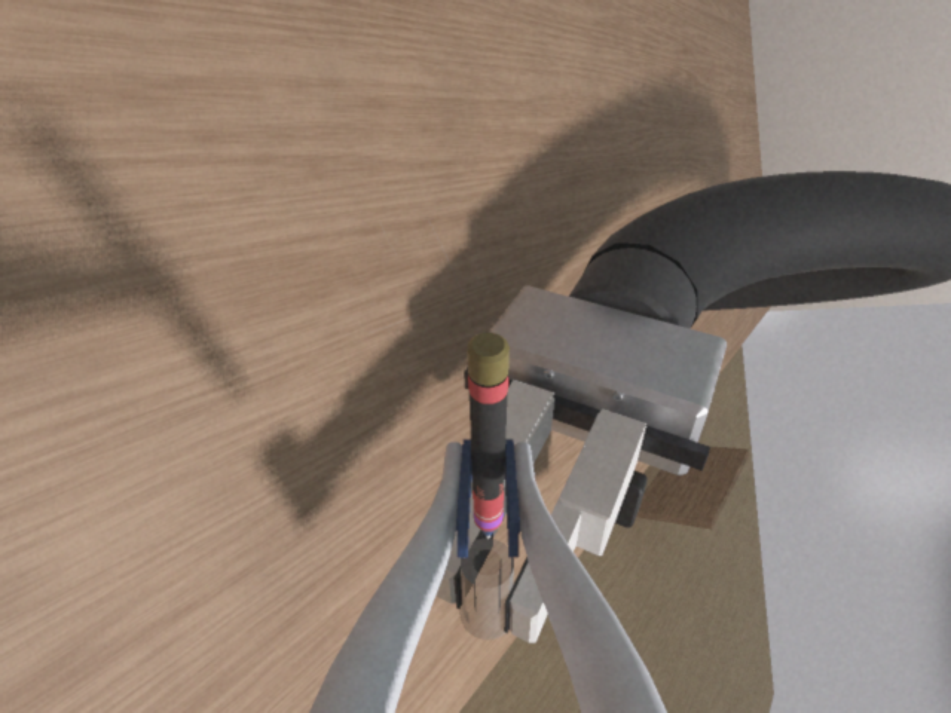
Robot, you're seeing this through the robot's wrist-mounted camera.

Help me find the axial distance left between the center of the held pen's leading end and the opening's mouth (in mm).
16.0 mm
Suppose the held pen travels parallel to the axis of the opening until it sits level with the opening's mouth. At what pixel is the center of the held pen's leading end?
(488, 562)
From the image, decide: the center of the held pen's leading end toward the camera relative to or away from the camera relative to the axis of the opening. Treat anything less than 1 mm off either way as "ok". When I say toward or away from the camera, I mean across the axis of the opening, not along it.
ok
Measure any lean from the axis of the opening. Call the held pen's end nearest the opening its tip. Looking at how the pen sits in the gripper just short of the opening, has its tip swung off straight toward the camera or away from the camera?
Its tip has swung 7° away from the camera.
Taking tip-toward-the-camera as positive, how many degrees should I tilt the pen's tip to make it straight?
7 degrees
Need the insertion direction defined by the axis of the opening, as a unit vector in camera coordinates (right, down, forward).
[0.01, 0.77, 0.64]
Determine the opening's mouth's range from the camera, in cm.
21.9 cm
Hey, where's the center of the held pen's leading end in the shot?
(488, 536)
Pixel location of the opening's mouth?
(487, 562)
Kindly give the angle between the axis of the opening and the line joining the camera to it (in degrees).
30°
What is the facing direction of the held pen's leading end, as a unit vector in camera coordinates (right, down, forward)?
[0.01, 0.68, 0.73]
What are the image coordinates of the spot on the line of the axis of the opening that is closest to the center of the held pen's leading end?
(487, 536)
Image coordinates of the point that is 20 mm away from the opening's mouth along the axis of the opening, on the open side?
(487, 529)
